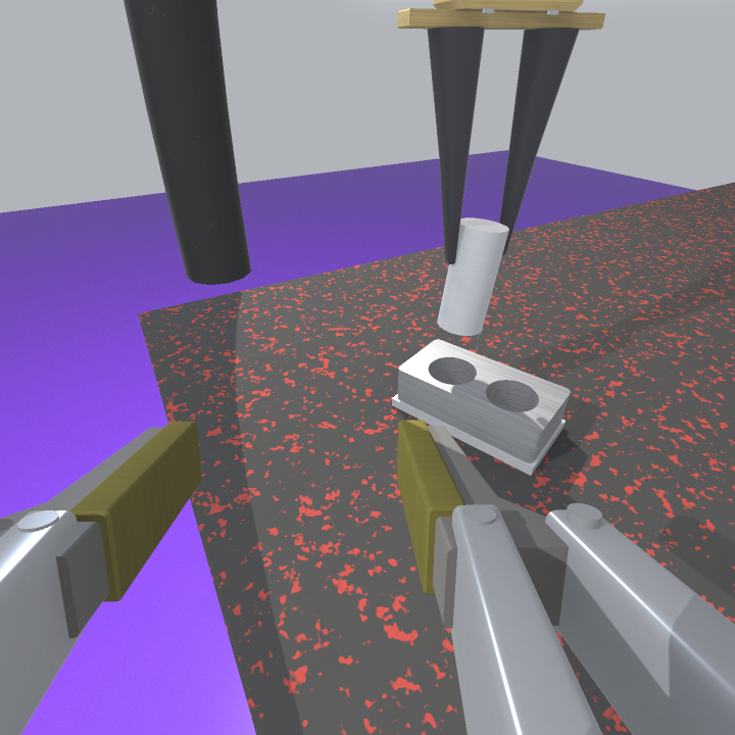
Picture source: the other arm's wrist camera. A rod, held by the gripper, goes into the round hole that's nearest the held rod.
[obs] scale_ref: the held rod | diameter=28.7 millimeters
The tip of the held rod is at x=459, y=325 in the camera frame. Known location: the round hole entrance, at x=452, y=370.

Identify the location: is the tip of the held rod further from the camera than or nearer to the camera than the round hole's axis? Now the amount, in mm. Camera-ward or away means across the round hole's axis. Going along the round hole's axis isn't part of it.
2 mm further
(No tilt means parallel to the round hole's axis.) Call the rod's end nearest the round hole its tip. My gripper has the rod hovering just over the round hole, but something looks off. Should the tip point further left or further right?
Further right.
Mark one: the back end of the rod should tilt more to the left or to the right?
left
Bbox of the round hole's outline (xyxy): [428, 357, 476, 384]
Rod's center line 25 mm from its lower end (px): x=468, y=288
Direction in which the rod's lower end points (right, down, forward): [-0.10, 0.84, 0.54]
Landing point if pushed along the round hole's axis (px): x=453, y=369
